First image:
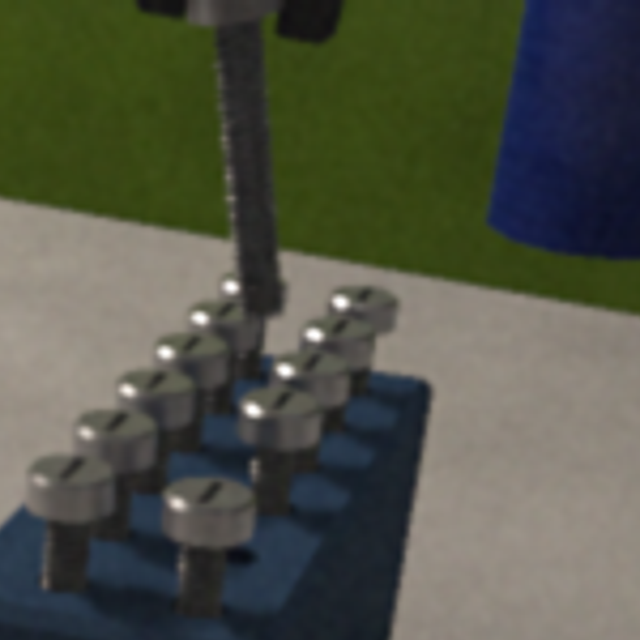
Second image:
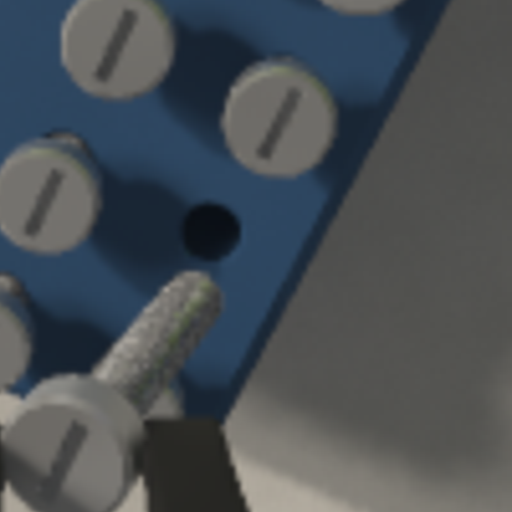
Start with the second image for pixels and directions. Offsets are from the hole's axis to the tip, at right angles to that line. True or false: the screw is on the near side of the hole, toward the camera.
True
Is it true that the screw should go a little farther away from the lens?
Yes
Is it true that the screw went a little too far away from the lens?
No
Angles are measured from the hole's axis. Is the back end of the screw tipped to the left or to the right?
left
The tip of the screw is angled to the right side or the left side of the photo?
It is angled to the right side.
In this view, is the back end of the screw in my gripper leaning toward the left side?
Yes
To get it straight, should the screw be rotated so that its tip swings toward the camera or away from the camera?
Away from the camera
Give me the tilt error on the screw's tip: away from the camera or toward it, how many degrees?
Toward the camera, 3°
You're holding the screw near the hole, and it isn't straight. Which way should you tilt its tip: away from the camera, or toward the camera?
away
